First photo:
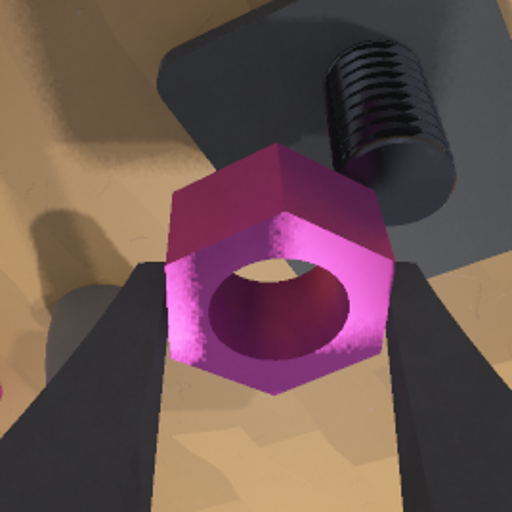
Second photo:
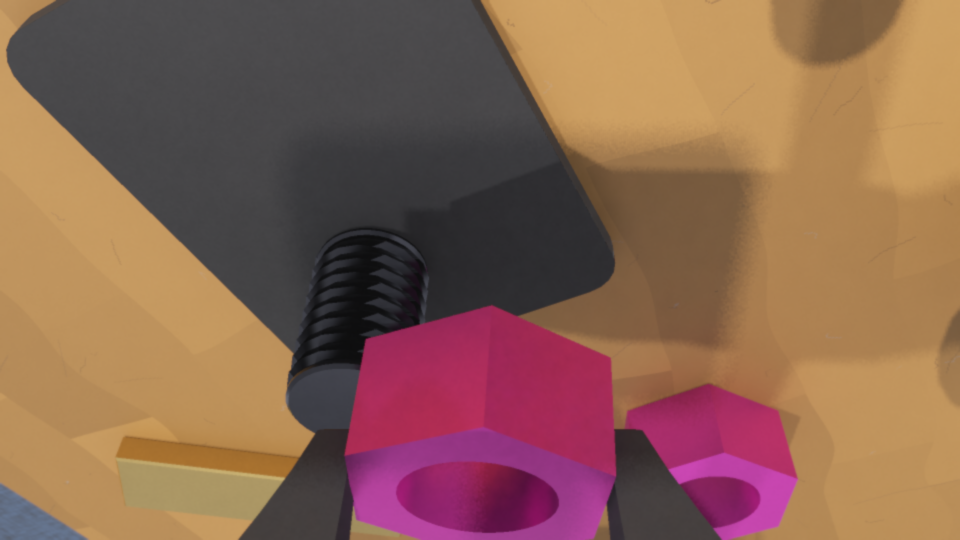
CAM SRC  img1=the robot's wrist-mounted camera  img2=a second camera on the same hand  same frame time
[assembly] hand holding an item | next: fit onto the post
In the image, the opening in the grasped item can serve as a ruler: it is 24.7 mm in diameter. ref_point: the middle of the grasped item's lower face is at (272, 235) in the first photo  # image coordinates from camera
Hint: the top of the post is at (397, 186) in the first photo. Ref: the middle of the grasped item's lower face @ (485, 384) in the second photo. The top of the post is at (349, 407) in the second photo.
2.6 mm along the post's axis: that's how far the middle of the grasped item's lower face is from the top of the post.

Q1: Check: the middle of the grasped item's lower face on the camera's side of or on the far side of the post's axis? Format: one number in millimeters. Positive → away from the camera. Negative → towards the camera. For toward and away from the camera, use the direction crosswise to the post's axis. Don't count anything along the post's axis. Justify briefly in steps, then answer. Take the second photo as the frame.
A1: The second photo: leading end at (485, 384), post at (349, 407)
The first photo: leading end at (272, 235), post at (397, 186)
Let g be the gap along the axis, d the offset away from the second photo's camera, and s the offset to the right in the second photo
s ≈ 22.8 mm
In the second photo it looks -6.8 mm out along the axis: 0.81 g + 0.59 d - 0.05 s = -6.8
In the first photo it looks 4.5 mm out along the axis: 0.69 g - 0.67 d - 0.26 s = 4.5
Solving: g = 2.5 mm, d = -13.0 mm
Answer: -13.0
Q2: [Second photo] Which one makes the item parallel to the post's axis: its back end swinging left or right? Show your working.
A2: Leading end at (485, 384)
20 mm back along its center line: (477, 497)
If it were straight, that would be at (483, 490)
The difference has a component of 4.1 px left
At about 6.62 px/mm, that's 4.1 / 6.62 = 0.6 mm
Its back end leans asin(0.6 / 20) = 2° that way, so its leading end points right
Answer: Right
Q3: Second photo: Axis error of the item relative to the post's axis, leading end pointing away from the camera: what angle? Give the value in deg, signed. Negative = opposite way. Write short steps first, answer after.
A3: Leading end at (485, 384)
20 mm back along its center line: (477, 497)
If it were straight, that would be at (483, 490)
The difference has a component of 8.1 px away from the camera
At about 3.6 px/mm, that's 8.1 / 3.6 = 2.2 mm
Its back end leans asin(2.2 / 20) = 6° that way, so its leading end points towards the camera
Answer: -6
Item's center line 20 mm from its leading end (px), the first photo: (279, 310)
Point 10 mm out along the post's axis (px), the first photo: (405, 223)
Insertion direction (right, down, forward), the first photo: [-0.02, -0.61, 0.79]
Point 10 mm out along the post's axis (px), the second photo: (342, 455)
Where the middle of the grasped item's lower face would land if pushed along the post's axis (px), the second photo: (485, 372)
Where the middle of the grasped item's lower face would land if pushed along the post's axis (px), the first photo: (272, 226)
